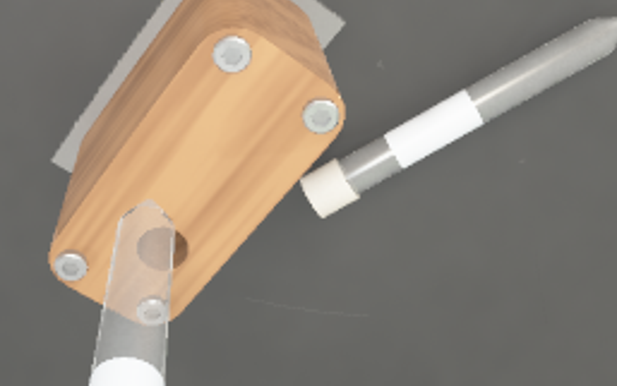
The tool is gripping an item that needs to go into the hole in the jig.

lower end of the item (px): (149, 204)
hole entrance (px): (162, 249)
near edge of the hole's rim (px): (164, 227)
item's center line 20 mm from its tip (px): (141, 268)
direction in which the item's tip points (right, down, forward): [0.01, -0.61, 0.79]
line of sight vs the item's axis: 31 deg
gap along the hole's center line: 0.99 cm
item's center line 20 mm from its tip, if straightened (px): (142, 267)
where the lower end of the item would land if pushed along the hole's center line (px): (152, 179)
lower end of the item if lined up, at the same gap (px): (160, 277)
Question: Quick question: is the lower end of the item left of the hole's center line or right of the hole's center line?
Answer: left
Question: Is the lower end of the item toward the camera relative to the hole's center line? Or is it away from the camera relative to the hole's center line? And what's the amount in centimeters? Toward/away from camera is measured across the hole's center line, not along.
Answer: toward, 1.58 cm
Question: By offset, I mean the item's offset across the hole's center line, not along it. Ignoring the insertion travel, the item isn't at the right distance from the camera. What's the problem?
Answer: It's too close to the camera.
